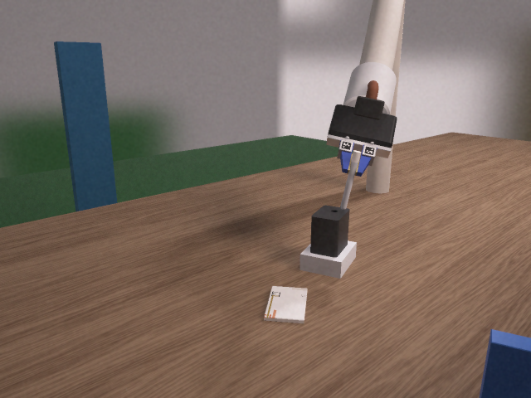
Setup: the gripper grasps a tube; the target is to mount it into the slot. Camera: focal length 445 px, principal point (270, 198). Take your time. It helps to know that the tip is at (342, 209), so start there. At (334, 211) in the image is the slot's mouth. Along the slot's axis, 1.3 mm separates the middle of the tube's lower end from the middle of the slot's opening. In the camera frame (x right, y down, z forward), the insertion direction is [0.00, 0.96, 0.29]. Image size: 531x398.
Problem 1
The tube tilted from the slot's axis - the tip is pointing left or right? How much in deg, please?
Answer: left, 10°
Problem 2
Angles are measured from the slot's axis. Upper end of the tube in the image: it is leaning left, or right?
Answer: right
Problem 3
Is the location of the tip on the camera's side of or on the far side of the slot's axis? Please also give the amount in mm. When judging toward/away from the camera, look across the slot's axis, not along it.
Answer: Unclear from this view: probably between 5.0 mm to the camera's side and 13.0 mm to the far side. A closer look or another angle would help.
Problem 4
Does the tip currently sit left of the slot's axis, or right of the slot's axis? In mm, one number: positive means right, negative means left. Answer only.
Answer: 11.3
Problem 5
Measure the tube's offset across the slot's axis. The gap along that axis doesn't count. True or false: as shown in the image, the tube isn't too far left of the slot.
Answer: True
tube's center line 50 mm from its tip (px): (351, 175)
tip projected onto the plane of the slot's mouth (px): (342, 210)
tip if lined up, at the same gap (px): (334, 210)
